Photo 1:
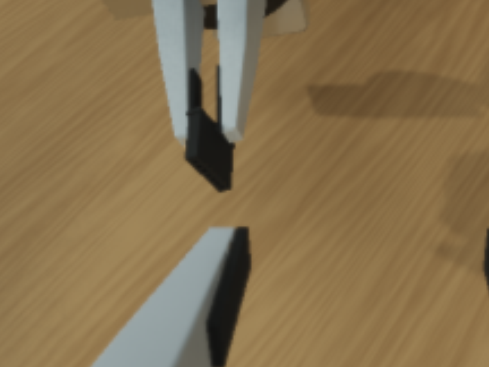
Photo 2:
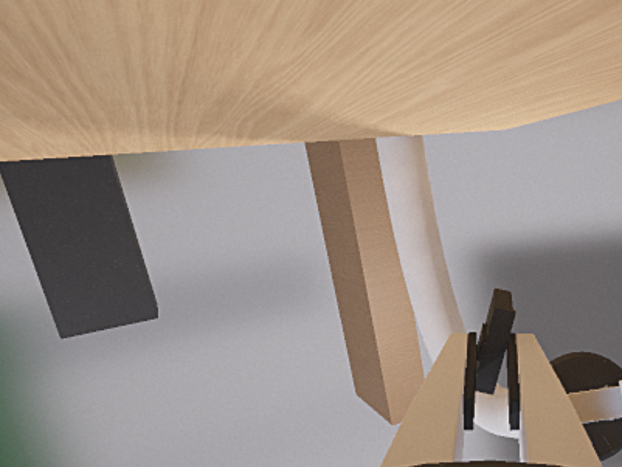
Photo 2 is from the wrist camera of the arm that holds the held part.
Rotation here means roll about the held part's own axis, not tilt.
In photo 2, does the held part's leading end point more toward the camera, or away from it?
Away

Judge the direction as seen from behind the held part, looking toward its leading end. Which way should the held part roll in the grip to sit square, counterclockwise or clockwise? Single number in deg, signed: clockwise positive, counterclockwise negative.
-13
